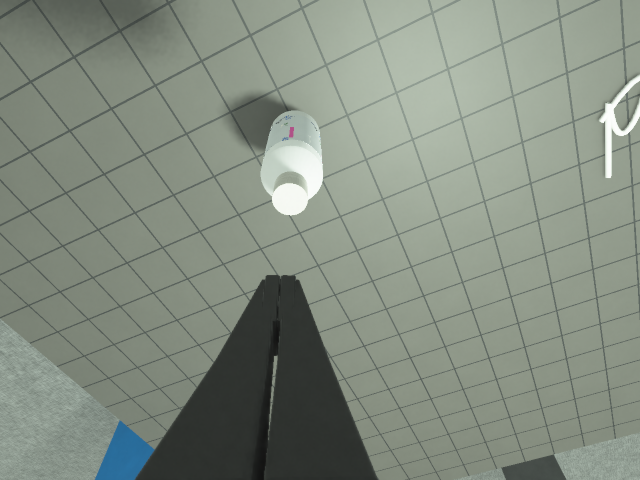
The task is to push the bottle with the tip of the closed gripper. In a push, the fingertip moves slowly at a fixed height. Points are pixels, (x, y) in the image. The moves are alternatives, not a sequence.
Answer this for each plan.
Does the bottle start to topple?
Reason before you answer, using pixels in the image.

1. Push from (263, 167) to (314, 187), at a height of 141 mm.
Center of mass: (293, 157)
The push is 141 mm up, and the edge of the base is 27 mm past the center of mass.
Tipping takes table friction over about 0.2, and most tables have more.
Answer: Yes

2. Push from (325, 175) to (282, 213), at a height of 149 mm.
Center of mass: (293, 157)
The push is 149 mm up, and the edge of the base is 27 mm past the center of mass.
Tipping takes table friction over about 0.2, and most tables have more.
Answer: Yes
